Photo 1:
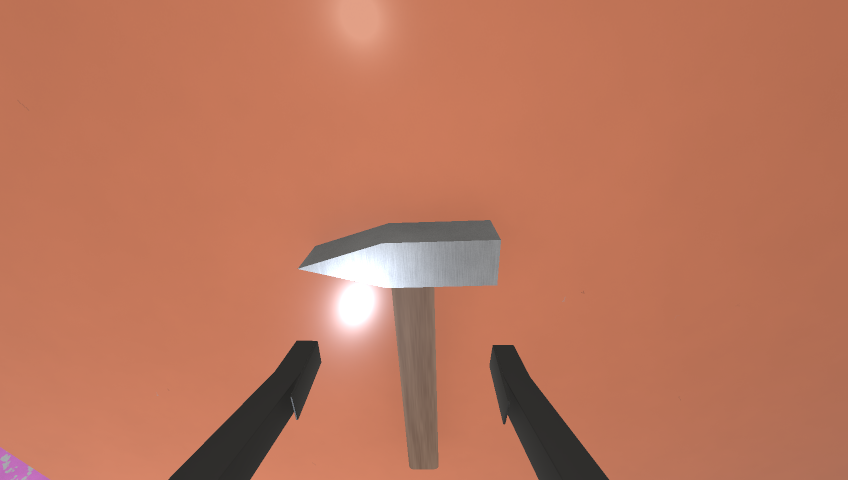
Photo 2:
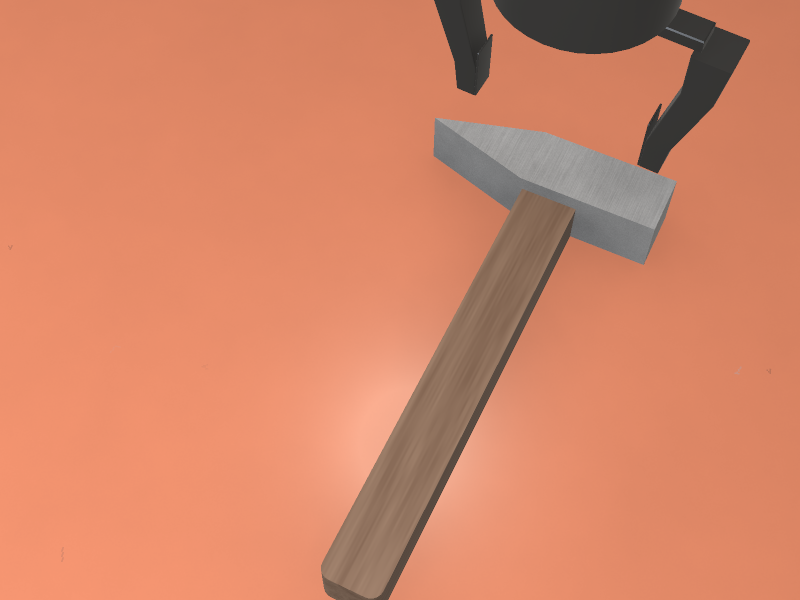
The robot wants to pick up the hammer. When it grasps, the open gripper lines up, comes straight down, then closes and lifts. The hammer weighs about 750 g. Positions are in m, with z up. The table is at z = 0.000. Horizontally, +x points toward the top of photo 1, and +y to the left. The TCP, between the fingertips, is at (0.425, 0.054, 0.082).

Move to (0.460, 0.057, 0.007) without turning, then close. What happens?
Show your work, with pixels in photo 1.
Open fingertips: (346, 219) and (468, 222)
Their height above the table: 0.007 m
Way in: a finger hits the hammer at (472, 247).
Answer: A finger hits the hammer on the way in.

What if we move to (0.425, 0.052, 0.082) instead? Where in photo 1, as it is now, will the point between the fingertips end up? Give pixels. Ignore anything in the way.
(409, 353)

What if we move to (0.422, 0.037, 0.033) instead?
(439, 295)

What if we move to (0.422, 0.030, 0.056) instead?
(453, 319)

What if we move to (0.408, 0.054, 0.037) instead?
(410, 316)
